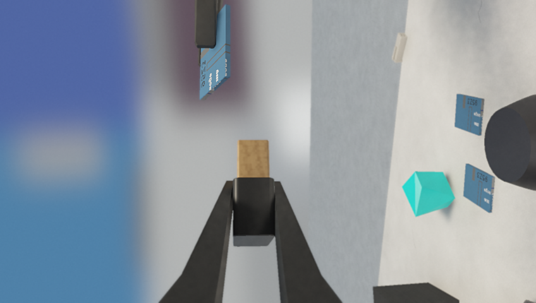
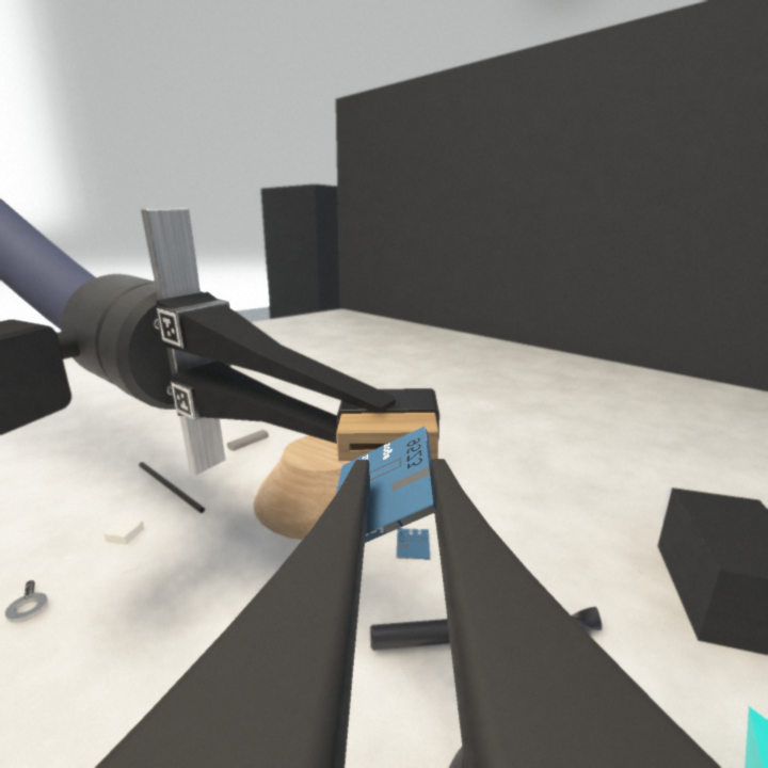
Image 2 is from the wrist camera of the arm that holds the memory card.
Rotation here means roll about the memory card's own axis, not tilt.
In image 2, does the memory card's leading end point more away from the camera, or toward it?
away

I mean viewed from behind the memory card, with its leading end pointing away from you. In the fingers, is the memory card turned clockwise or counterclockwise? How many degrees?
counterclockwise, 28°

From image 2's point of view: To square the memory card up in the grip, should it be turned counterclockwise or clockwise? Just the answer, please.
clockwise

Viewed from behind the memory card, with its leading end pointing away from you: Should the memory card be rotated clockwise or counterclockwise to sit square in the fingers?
clockwise

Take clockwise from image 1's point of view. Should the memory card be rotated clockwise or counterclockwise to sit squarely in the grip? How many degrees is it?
counterclockwise, 28°
